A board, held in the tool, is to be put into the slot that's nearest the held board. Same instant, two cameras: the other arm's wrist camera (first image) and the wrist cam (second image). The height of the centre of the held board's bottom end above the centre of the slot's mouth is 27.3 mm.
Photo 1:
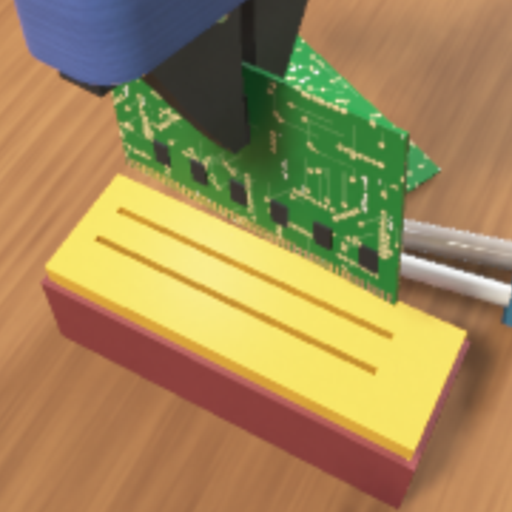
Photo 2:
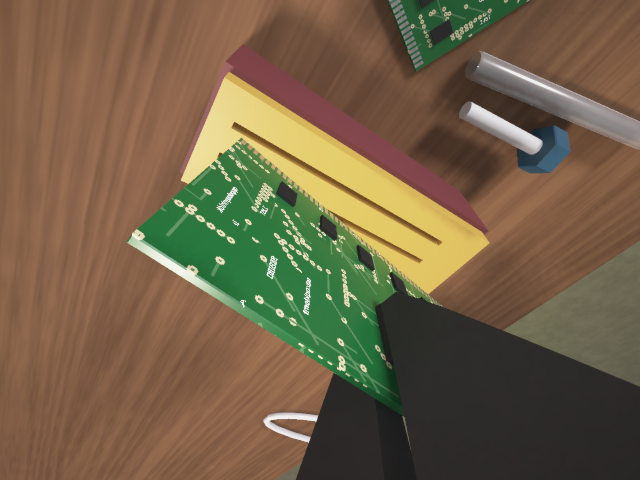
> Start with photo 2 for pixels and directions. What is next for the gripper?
Tilt the board's back end 11 degrees further from the camera, pivoting on its leading end. Turn it 9 degrees anticlockwise, as seen from its back end. Shift the board 2.5 mm nearer to the camera. Then slide it straight in.
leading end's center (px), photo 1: (251, 228)
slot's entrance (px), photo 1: (249, 270)
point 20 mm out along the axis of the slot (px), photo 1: (248, 235)
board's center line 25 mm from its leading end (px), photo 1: (245, 163)
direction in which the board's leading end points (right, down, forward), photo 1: [0.04, 0.73, 0.69]
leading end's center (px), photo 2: (362, 242)
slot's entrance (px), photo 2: (351, 192)
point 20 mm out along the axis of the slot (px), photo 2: (358, 223)
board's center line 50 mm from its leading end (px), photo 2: (390, 368)
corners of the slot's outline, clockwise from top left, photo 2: (238, 124), (440, 240), (435, 244), (235, 130)
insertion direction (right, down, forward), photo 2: [-0.04, -0.63, 0.78]
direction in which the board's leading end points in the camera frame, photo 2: [0.00, -0.48, 0.88]
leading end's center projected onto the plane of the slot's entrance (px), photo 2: (353, 198)
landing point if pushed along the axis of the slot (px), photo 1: (252, 276)
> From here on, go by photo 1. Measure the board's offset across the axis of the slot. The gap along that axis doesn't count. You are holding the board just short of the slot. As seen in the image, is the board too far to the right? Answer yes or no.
Yes
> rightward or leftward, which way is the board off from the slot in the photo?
rightward
